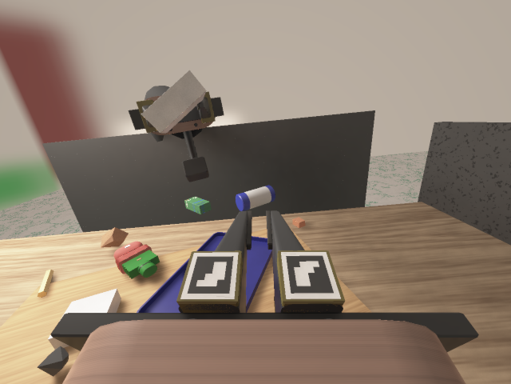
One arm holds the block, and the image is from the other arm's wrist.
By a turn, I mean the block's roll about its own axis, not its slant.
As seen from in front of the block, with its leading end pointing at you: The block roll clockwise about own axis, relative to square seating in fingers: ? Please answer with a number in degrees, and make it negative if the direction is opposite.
-31

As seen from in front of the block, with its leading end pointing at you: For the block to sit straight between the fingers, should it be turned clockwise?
yes

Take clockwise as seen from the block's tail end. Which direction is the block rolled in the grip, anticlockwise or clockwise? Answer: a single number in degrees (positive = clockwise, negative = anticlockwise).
31

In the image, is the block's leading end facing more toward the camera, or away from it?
toward
